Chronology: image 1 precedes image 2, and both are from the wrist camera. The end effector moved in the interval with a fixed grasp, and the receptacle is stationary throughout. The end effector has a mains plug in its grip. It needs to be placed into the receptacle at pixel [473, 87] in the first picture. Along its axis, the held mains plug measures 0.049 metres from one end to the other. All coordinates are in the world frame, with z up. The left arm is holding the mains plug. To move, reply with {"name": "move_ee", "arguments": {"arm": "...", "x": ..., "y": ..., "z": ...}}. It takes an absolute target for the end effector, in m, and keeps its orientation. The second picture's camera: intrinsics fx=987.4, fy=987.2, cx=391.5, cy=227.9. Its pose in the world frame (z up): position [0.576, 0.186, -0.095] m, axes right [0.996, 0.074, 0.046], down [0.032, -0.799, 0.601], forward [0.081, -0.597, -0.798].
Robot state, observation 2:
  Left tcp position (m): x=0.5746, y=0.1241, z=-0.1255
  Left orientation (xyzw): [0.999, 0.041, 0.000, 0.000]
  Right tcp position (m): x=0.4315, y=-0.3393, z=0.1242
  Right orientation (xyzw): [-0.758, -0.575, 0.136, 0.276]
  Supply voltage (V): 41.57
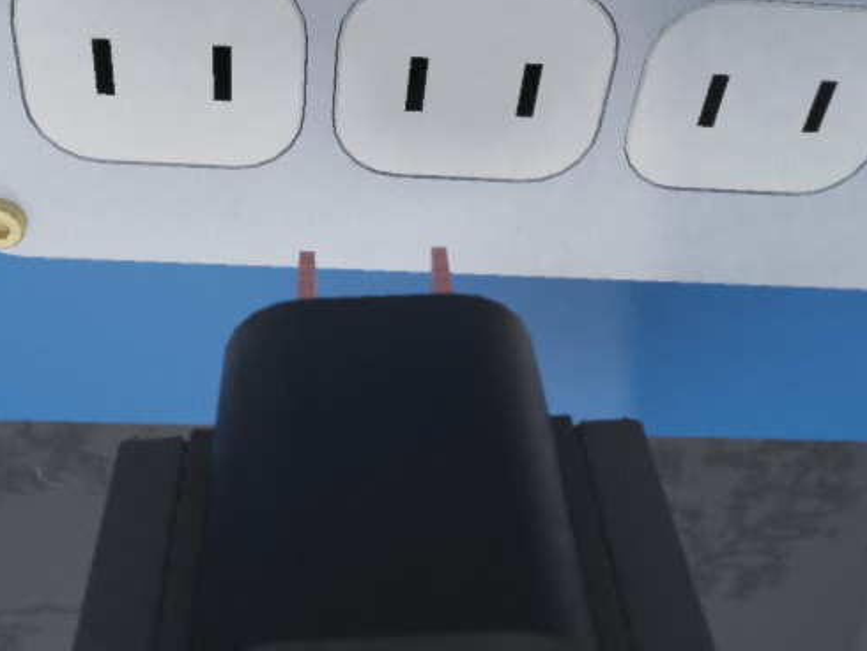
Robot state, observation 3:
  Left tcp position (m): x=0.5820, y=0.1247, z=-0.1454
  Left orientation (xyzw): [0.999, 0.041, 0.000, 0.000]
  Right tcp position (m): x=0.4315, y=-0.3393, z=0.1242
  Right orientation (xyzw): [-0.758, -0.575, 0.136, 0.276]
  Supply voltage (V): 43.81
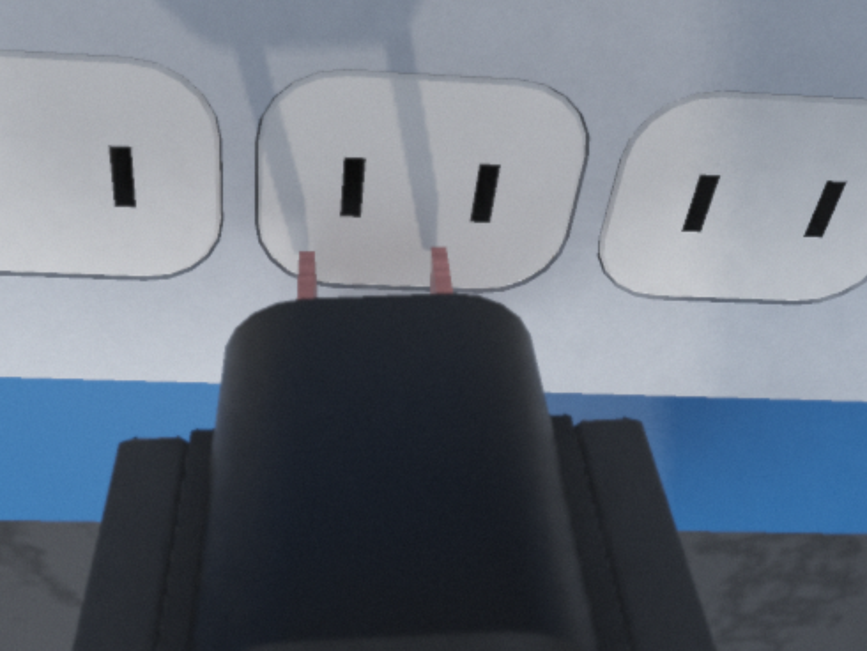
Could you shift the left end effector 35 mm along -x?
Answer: {"name": "move_ee", "arguments": {"arm": "left", "x": 0.5470, "y": 0.1247, "z": -0.1454}}
